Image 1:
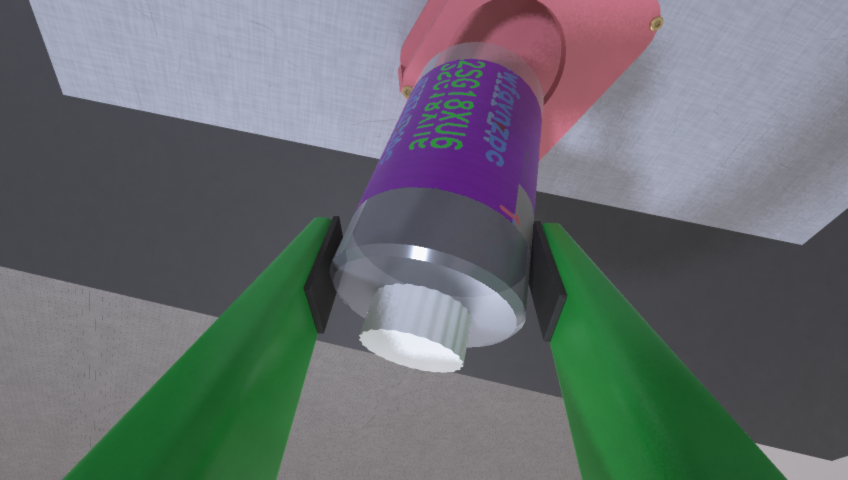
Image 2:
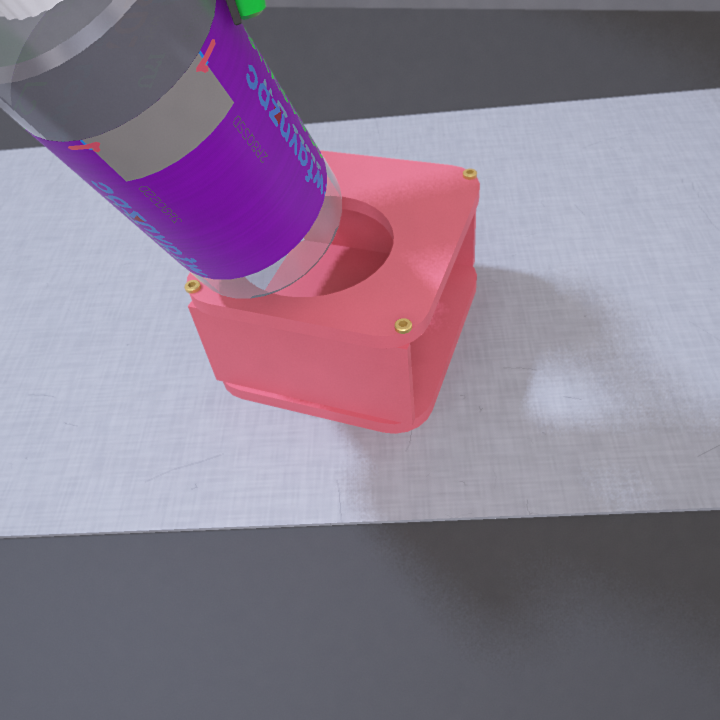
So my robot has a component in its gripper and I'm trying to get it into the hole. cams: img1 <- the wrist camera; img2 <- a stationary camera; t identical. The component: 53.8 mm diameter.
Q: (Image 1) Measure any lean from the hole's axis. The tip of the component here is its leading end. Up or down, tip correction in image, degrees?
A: Down 14°
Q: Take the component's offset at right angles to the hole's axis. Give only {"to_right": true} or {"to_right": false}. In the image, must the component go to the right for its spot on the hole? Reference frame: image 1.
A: {"to_right": true}
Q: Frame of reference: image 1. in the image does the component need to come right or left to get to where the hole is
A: right
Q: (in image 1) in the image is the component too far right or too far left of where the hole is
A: too far left
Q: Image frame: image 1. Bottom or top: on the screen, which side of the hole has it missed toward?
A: bottom
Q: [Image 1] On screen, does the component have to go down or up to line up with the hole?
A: Up
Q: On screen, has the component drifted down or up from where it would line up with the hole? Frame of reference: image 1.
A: Down
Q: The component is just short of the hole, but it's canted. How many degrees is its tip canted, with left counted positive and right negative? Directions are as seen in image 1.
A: -18°
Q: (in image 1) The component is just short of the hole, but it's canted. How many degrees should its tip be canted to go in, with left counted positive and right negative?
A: +18°
